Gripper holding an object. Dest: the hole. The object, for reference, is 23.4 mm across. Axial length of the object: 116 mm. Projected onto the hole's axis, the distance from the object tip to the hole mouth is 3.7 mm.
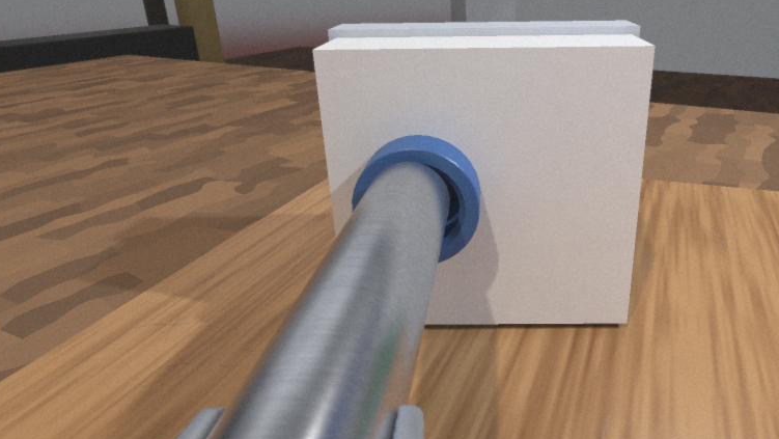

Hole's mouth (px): (415, 210)
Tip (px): (409, 200)
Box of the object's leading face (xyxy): [368, 161, 449, 237]
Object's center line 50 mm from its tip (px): (374, 285)
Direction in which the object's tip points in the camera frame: [0.02, -0.34, 0.94]
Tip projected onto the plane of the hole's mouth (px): (410, 195)
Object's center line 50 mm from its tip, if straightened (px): (378, 294)
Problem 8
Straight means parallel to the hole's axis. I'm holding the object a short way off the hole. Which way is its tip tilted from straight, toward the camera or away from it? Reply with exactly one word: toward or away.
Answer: away
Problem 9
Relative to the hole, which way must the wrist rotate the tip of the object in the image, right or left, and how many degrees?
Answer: Left, 2 degrees
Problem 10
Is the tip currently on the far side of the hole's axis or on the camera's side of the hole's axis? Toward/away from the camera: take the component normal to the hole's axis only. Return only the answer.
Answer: Camera's side
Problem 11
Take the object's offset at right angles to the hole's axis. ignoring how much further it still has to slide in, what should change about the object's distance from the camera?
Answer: make it farther
